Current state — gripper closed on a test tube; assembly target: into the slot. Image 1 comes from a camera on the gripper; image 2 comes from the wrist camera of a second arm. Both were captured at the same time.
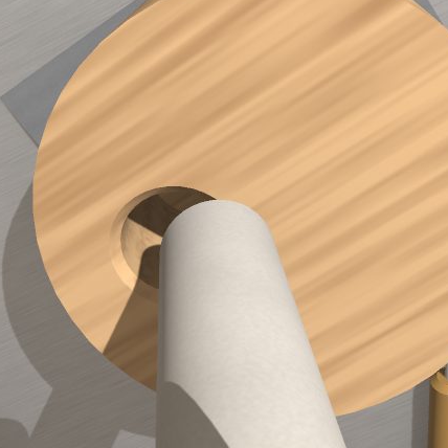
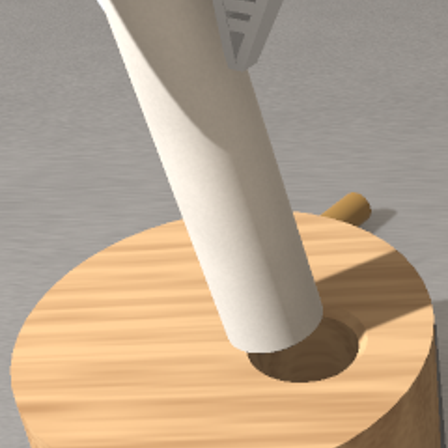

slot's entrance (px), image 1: (176, 248)
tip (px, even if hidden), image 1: (217, 251)
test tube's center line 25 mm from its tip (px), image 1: (227, 314)
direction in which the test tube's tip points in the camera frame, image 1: [-0.15, -0.26, 0.95]
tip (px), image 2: (275, 324)
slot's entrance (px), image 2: (306, 341)
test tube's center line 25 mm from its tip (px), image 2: (245, 234)
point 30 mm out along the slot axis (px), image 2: (291, 231)
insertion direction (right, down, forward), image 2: [0.14, 0.83, 0.53]
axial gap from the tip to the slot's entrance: 1.8 mm
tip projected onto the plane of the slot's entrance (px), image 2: (276, 330)
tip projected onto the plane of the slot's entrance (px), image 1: (217, 247)
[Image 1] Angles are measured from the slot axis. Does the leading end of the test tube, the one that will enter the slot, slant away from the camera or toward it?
away
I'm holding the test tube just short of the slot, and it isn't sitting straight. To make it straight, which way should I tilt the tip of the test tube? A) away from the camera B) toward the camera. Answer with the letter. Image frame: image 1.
B
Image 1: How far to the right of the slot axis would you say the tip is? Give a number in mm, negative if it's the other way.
8.2
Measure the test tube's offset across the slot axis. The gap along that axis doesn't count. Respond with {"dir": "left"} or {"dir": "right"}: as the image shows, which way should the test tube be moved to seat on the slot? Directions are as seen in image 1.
{"dir": "left"}
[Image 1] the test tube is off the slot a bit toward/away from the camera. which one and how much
toward, 2.0 mm
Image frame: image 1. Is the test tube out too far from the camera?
No
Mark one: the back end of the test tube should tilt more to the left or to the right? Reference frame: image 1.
left
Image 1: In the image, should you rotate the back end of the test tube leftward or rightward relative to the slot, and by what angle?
Leftward, 7°
